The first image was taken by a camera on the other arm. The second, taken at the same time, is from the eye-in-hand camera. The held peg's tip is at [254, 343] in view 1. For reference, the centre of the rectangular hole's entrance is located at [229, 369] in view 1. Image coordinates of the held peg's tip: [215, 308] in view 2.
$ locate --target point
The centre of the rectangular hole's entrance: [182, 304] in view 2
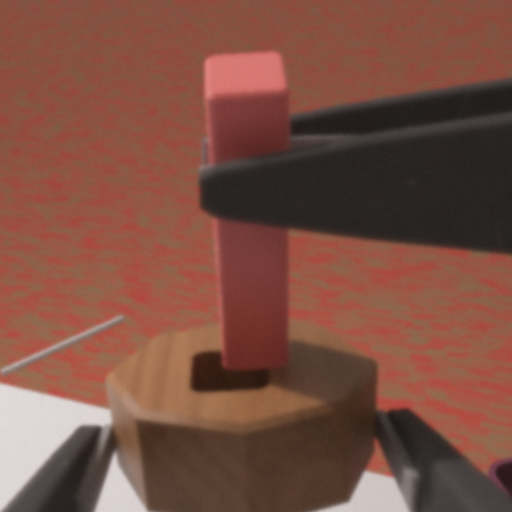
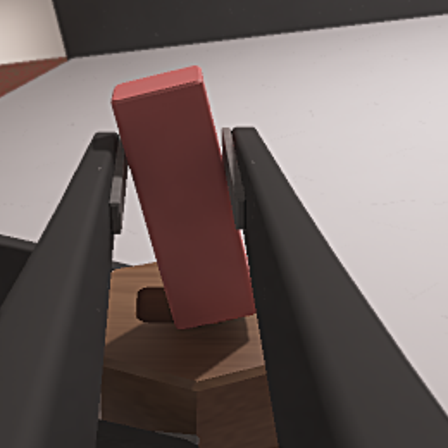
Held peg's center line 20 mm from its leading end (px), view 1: [250, 222]
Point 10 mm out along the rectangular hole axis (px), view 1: [225, 304]
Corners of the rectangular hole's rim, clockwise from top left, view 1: [192, 351], [266, 347], [271, 389], [188, 393]
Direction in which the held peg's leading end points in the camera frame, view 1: [0.05, 0.73, 0.69]
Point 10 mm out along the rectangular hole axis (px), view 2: [183, 251]
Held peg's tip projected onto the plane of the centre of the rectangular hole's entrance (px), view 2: [215, 317]
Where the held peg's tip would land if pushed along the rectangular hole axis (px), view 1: [255, 354]
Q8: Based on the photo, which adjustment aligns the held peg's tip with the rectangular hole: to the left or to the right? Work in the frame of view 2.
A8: Left
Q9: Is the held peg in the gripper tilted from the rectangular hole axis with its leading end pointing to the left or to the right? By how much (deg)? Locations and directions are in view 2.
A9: 15° right
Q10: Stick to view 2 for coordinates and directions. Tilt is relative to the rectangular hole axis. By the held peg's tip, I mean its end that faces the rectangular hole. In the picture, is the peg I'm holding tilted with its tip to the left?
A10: No
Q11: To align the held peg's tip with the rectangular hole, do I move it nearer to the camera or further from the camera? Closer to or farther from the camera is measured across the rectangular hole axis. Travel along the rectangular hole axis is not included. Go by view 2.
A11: Further
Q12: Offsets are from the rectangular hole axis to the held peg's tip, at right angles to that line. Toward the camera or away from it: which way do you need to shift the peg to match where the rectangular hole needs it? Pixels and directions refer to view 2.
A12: Away
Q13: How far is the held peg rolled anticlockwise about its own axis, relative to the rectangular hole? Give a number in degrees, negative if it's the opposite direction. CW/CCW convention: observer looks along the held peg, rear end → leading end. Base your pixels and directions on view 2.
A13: 0
